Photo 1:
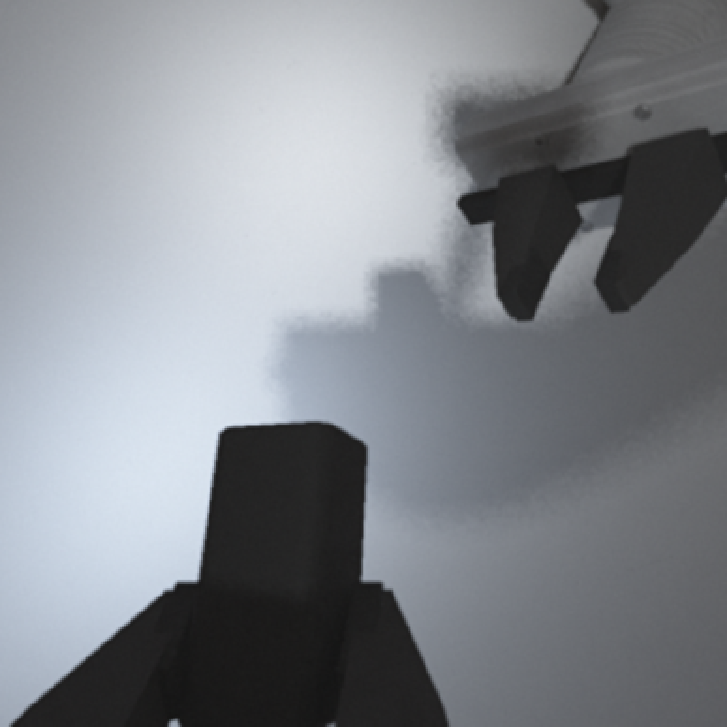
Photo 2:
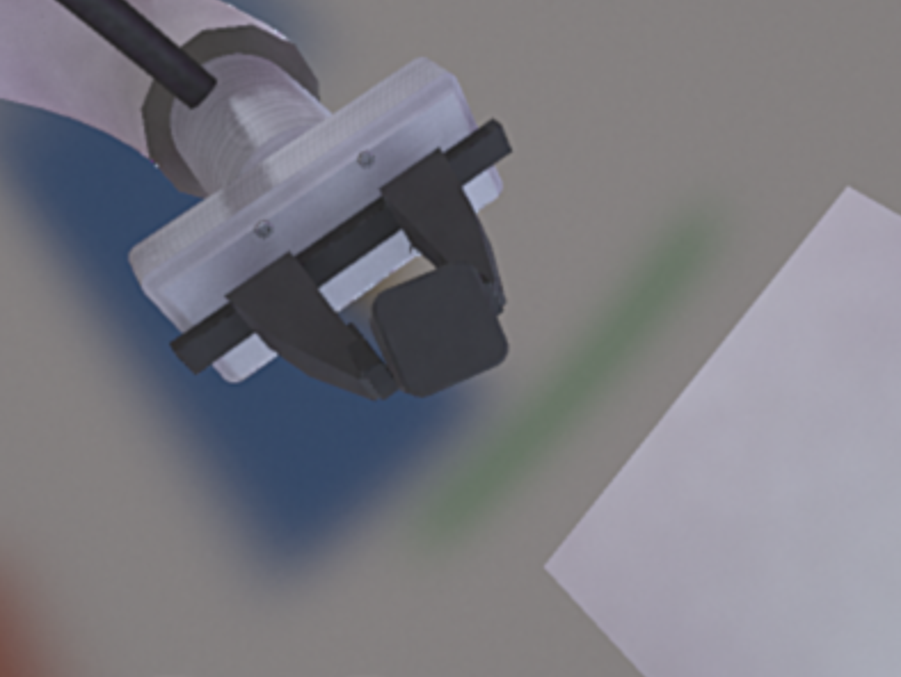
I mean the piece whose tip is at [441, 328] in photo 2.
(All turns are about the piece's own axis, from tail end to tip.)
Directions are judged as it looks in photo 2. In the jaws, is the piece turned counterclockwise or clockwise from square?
Clockwise
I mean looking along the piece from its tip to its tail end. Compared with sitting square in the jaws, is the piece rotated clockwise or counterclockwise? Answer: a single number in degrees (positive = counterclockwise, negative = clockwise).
-13
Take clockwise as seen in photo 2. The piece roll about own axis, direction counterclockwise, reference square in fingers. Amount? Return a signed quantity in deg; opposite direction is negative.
-13
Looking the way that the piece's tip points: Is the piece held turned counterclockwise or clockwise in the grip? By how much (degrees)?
13° counterclockwise
